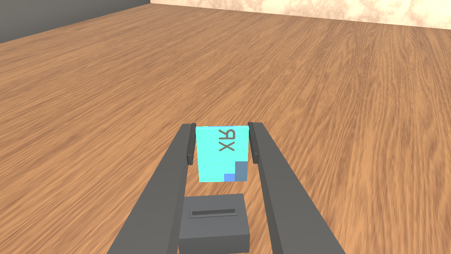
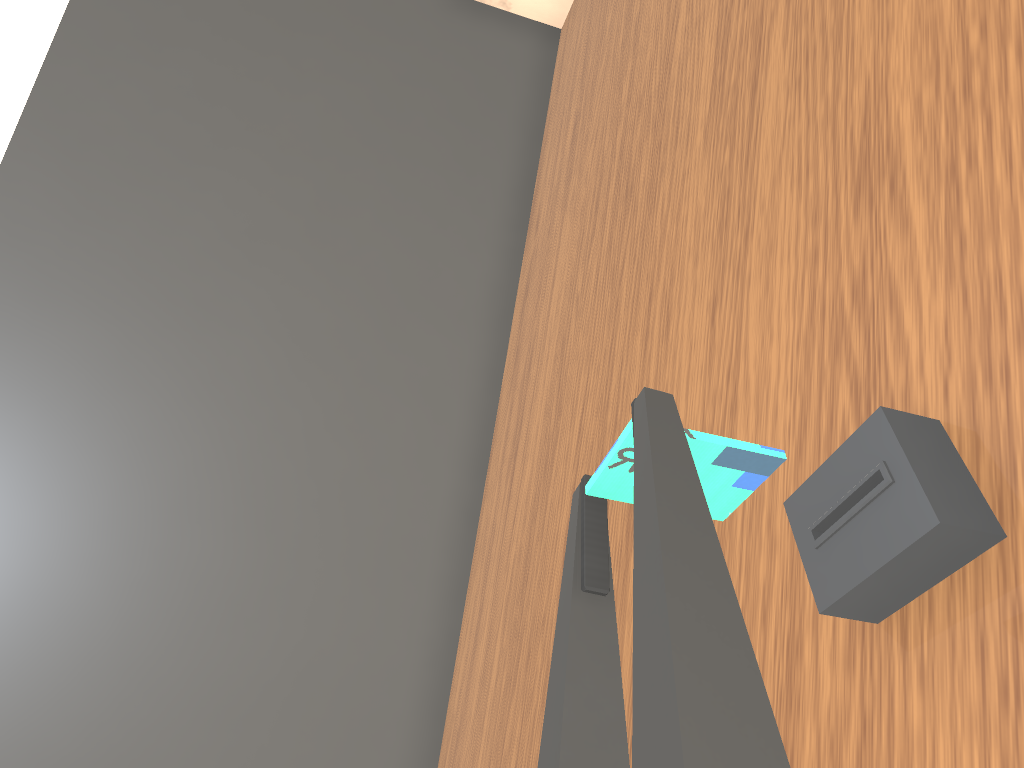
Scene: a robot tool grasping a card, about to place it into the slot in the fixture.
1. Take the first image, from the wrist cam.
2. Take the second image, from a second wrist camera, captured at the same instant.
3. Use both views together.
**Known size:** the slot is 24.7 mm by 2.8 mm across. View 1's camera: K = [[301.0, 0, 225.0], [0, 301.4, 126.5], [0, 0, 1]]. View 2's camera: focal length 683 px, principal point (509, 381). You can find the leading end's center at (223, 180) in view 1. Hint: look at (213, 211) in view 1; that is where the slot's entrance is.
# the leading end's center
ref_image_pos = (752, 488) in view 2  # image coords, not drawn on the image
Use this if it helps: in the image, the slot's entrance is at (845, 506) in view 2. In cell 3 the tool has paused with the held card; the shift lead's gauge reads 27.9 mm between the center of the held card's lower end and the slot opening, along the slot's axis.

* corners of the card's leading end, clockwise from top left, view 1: (199, 179), (246, 178), (246, 181), (199, 182)
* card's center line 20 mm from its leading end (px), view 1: (222, 148)
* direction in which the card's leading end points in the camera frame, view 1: [0.01, 0.85, 0.53]
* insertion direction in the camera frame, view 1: [0.01, 0.85, 0.53]
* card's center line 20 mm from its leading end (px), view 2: (663, 469)
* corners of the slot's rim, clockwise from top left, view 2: (811, 530), (879, 468), (884, 479), (814, 540)
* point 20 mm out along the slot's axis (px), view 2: (766, 490)
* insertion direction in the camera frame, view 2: [0.96, 0.21, 0.19]
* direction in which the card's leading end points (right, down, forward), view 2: [0.96, 0.21, 0.19]
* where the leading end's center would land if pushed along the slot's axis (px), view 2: (869, 512)
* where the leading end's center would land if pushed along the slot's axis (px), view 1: (223, 218)
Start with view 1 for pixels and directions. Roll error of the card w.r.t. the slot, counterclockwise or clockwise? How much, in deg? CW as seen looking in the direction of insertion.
3° clockwise
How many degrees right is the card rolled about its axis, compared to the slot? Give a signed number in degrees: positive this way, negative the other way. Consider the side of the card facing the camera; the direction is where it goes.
-3
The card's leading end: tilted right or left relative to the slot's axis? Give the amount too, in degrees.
0°
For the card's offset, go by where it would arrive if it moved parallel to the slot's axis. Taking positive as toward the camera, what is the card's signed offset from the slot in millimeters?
+4.9 mm
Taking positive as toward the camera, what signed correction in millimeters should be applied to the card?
-4.9 mm
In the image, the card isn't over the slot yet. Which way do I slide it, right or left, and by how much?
Left, 5.6 mm
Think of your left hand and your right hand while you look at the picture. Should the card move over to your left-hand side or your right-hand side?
It should move over to the left-hand side.
